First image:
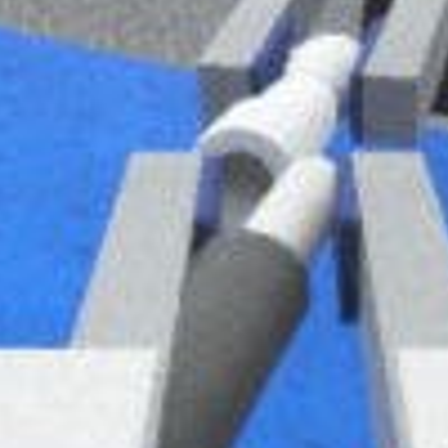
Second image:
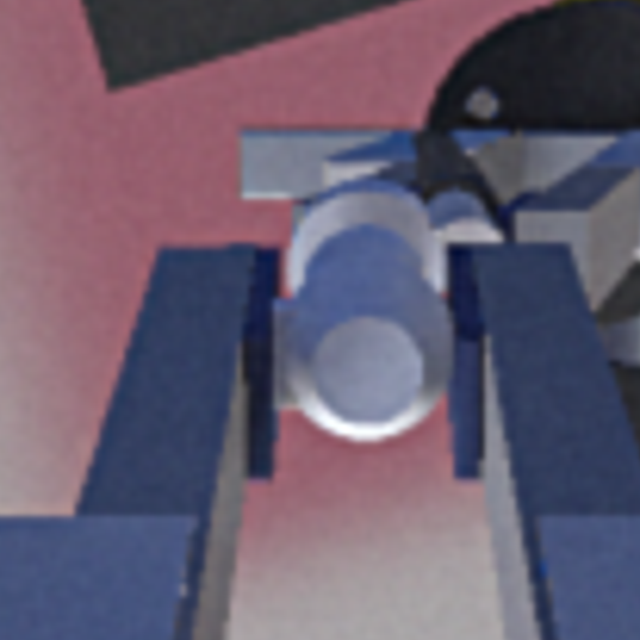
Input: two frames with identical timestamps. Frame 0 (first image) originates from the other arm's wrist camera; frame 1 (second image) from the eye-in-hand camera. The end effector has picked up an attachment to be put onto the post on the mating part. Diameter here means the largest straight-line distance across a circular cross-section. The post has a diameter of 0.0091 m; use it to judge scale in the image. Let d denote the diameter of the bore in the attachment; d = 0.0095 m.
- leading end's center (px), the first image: [241, 183]
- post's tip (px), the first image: [315, 191]
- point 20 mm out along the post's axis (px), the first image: [346, 144]
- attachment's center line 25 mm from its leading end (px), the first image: [286, 130]
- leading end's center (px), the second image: [365, 250]
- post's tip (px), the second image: [467, 260]
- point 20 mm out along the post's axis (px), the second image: [478, 288]
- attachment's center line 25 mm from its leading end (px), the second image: [366, 286]
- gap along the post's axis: 5.4 mm
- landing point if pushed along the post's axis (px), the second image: [365, 244]
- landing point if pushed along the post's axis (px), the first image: [230, 196]
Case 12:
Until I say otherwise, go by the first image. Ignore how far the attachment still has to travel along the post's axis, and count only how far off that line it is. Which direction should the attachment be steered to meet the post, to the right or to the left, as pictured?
It should be steered to the right.
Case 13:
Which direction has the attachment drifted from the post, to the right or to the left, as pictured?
It has drifted to the left.
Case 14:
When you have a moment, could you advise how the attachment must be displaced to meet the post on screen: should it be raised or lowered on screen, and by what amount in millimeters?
Raised, 1.9 mm
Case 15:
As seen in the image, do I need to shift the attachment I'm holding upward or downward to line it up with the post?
upward
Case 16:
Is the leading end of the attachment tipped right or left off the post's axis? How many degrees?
0 degrees
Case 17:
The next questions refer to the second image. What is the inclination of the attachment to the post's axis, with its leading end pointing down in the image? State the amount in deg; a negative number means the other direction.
0
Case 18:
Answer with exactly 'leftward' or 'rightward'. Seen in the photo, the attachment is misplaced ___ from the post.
leftward
